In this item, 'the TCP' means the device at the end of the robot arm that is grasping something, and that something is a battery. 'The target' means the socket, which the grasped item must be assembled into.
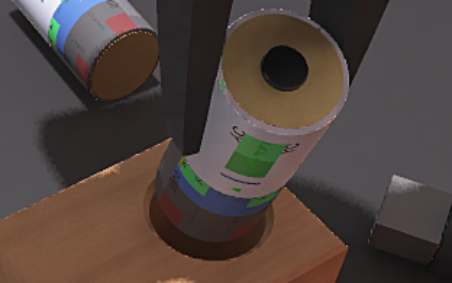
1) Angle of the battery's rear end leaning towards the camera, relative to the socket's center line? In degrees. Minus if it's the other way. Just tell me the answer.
16
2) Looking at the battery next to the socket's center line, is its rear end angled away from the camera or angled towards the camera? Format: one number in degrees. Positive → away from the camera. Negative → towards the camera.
-16
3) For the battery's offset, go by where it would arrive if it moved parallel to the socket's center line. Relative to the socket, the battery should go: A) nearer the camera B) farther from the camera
A
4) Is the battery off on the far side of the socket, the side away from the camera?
Yes
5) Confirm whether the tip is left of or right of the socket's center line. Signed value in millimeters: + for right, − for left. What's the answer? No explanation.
-1
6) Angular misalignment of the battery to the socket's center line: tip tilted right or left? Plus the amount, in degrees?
9 degrees left
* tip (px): (210, 189)
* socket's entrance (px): (208, 210)
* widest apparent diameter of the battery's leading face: 114 px
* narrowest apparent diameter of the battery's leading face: 101 px
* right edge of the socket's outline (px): (266, 222)
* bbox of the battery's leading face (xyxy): [154, 137, 265, 242]
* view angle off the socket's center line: 44 degrees
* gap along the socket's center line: 5 mm
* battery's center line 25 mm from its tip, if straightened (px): (229, 104)
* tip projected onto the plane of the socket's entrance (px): (206, 205)
